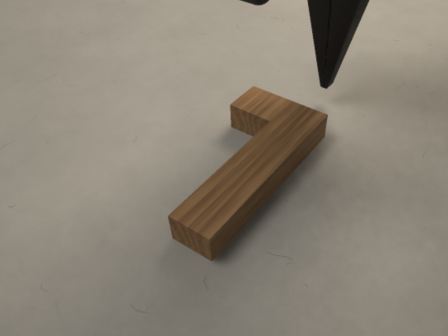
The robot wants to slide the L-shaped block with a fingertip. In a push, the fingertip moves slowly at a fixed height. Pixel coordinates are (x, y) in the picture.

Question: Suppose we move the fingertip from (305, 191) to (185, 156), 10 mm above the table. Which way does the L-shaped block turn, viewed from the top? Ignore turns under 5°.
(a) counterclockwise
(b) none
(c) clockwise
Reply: c
